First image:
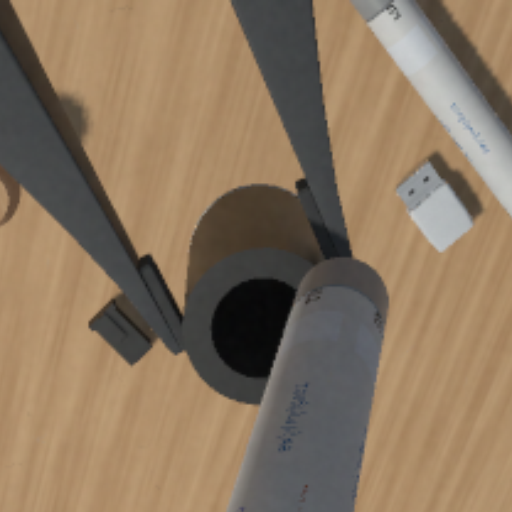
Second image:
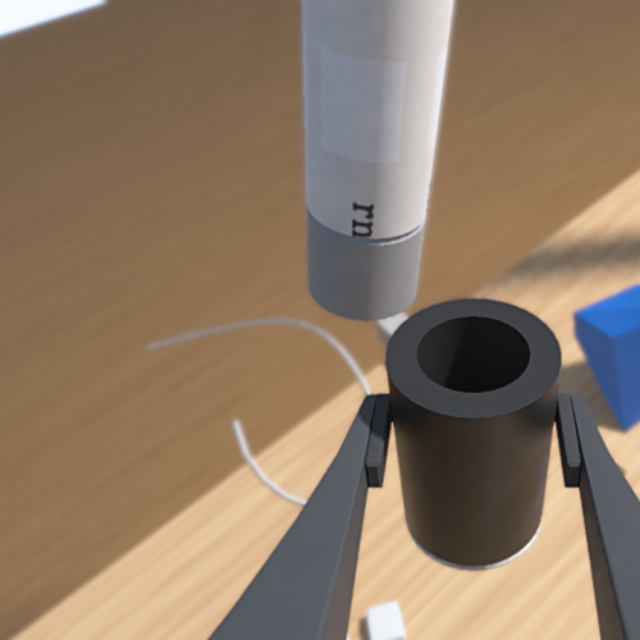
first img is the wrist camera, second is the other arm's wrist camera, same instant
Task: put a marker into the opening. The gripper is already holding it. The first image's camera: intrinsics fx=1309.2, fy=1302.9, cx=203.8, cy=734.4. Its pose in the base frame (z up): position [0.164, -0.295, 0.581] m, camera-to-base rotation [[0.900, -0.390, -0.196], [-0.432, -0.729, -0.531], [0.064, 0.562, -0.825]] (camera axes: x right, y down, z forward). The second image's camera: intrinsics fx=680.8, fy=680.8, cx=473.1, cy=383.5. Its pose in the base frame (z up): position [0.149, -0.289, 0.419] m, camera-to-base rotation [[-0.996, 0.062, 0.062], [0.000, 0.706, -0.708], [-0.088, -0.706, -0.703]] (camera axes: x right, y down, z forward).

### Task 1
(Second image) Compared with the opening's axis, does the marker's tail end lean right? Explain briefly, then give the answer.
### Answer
Leading end at (362, 290)
30 mm back along its center line: (373, 83)
If it were straight, that would be at (332, 77)
The difference has a component of 41.5 px right
At about 8.91 px/mm, that's 41.5 / 8.91 = 4.7 mm
Its tail end leans asin(4.7 / 30) = 9° that way, so its leading end points left
So: yes
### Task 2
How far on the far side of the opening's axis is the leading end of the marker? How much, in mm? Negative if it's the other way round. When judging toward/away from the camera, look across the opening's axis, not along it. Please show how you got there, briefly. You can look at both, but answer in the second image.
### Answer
The second image: leading end at (362, 290), opening at (473, 352)
The first image: leading end at (342, 301), opening at (262, 329)
Let g be the gap along the axis, d the offset away from the second image's camera, and s the offset to the right in the second image
s ≈ -16.3 mm
In the second image it looks 8.9 mm out along the axis: 0.74 g + 0.67 d + 0.07 s = 8.9
In the first image it looks -3.5 mm out along the axis: 0.33 g + 0.84 d + 0.42 s = -3.5
Solving: g = 15.5 mm, d = -2.1 mm
So: -2.1
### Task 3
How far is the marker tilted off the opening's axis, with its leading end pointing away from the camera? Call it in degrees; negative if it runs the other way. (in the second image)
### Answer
2
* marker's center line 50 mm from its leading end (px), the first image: (310, 433)
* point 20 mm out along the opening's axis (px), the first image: (264, 369)
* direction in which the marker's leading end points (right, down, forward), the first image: [0.17, -0.62, 0.77]
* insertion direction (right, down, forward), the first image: [0.02, -0.59, 0.81]
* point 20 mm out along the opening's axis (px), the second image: (473, 249)
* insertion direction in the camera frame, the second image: [0.00, 0.71, 0.71]
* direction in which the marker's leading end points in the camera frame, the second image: [-0.16, 0.68, 0.72]
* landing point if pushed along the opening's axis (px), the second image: (373, 367)
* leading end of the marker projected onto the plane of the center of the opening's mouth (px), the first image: (336, 273)
